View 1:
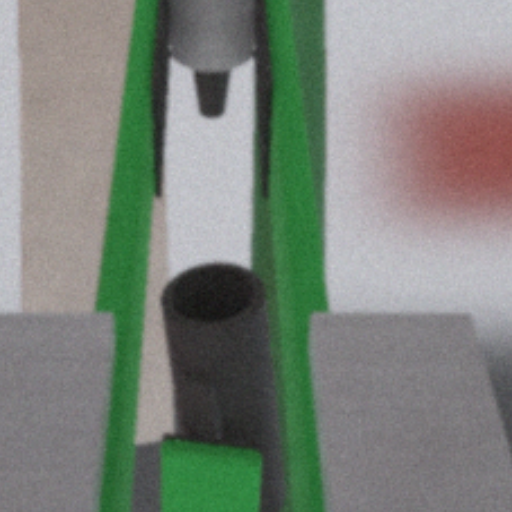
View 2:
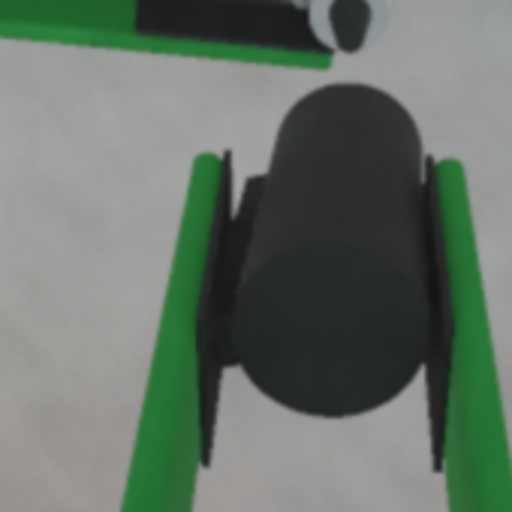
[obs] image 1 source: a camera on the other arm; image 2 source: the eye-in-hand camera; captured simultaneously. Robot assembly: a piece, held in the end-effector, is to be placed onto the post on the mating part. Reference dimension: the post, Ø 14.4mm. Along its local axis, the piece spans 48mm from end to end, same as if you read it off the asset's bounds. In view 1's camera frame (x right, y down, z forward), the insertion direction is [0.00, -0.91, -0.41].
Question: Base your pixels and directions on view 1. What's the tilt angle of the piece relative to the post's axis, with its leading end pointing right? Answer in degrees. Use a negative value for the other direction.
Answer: -6

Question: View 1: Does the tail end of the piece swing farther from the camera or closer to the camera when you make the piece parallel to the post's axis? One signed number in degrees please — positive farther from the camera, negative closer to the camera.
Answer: +3

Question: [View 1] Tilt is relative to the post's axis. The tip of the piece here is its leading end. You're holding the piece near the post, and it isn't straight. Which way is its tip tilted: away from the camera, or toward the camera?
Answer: away

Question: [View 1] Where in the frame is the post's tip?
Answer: (212, 111)

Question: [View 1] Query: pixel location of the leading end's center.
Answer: (212, 293)

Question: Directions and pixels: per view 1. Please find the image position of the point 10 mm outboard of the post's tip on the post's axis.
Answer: (212, 163)

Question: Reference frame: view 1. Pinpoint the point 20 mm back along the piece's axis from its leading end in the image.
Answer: (223, 381)

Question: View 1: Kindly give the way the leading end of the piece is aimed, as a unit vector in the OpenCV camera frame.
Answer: [-0.10, -0.93, -0.36]

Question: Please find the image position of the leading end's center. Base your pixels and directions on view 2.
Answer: (348, 151)

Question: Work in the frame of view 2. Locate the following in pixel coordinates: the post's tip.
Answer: (349, 40)

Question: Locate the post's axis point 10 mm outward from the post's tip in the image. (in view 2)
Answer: (349, 66)

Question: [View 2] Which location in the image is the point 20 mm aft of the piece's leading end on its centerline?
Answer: (342, 214)

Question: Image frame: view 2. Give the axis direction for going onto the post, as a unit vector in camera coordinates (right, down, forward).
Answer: [0.01, -0.50, 0.87]

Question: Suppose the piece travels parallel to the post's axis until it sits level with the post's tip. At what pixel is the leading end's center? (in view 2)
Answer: (349, 39)

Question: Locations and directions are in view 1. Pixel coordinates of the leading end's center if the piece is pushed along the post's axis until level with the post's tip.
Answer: (212, 112)
